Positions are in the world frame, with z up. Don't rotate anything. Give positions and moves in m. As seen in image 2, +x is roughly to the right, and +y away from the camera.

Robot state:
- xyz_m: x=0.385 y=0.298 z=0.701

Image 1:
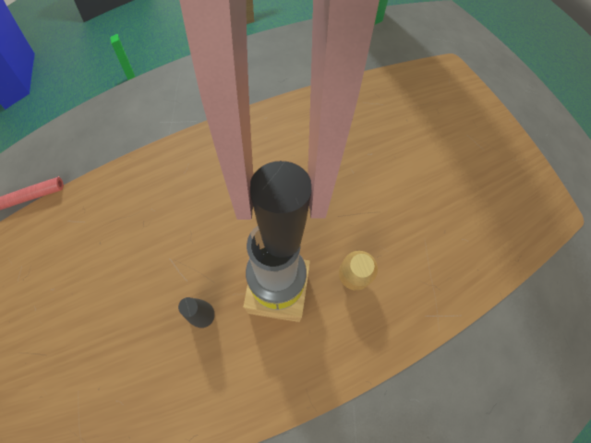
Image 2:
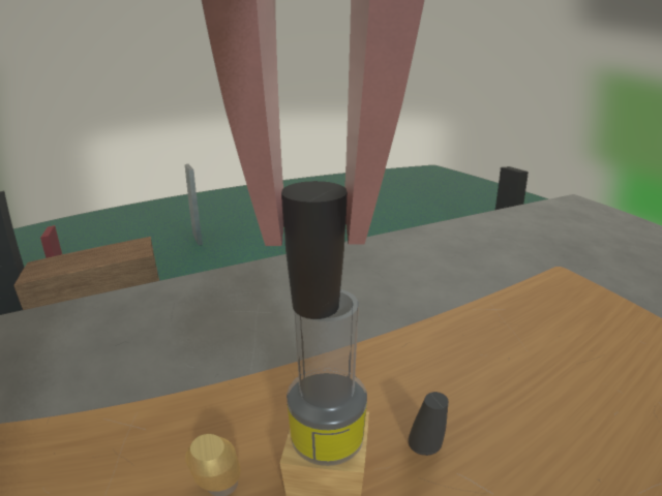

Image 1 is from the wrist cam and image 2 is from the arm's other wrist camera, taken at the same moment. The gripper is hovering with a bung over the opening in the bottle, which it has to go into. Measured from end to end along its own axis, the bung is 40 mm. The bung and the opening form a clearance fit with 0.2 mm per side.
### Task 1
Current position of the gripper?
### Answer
x=0.385 y=0.298 z=0.701

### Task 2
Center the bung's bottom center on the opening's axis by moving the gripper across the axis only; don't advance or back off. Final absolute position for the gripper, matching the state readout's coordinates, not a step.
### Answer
x=0.389 y=0.300 z=0.701
